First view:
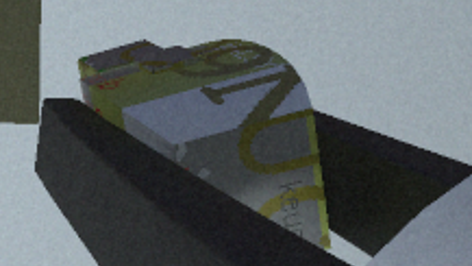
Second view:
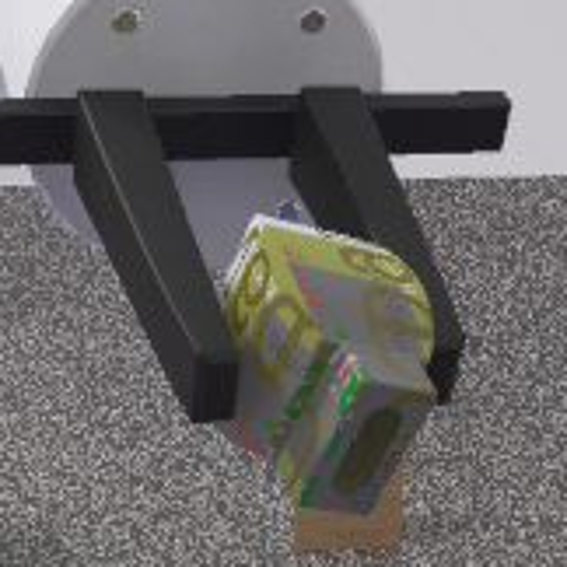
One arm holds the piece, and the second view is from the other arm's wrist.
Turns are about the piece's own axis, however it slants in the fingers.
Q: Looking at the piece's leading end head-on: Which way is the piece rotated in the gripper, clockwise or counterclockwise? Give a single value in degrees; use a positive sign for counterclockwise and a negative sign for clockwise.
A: -18
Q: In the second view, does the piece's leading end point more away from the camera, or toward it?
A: toward
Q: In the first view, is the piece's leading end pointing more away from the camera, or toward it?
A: away
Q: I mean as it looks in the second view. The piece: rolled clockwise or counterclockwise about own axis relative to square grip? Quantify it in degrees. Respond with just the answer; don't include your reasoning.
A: 18 degrees clockwise
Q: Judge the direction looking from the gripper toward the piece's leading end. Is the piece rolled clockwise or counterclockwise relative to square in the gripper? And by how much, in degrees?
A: 18 degrees counterclockwise
